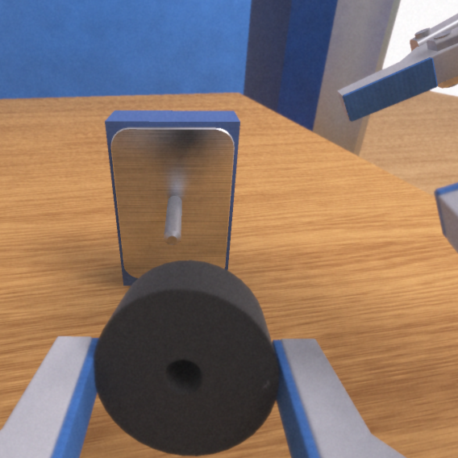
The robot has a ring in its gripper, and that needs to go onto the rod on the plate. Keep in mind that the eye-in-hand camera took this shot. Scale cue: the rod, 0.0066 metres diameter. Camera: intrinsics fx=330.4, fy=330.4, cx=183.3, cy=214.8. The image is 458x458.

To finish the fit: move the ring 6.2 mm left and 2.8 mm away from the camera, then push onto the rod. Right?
Not yet. Swing the ring's rear end 5° right and 18° away from the camera, pivoting on its leading end. Then make that move, and push it straight on.
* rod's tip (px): (172, 240)
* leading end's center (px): (189, 330)
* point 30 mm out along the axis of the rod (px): (168, 296)
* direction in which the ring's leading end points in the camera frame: [0.09, -0.19, 0.98]
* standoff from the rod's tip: 45.3 mm
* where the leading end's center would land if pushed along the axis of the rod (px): (189, 234)
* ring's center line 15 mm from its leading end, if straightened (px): (190, 386)
